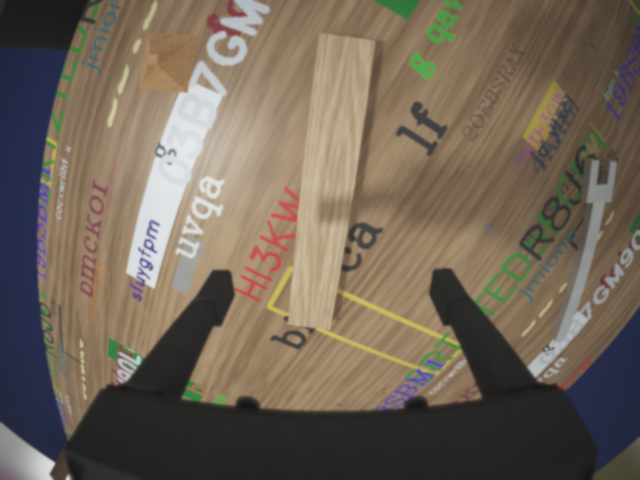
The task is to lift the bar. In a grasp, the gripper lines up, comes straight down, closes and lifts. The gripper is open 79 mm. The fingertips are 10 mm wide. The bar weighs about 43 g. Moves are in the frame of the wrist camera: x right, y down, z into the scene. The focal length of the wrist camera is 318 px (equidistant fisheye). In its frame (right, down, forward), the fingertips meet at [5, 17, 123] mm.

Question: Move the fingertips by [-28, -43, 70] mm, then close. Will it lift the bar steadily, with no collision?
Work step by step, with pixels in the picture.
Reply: Open fingertips: [221, 198] and [347, 196]
Their height above the table: 6 mm
Way in: a finger hits the bar at [349, 189].
Answer: No.

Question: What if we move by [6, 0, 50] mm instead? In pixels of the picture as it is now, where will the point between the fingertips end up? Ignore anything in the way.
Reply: [338, 271]

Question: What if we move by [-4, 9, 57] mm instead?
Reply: [321, 286]

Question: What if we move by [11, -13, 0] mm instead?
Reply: [359, 250]

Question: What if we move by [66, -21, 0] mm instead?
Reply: [485, 229]

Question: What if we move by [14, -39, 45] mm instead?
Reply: [355, 199]

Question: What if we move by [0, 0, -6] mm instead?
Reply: [332, 286]

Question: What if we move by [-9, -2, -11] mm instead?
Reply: [308, 282]
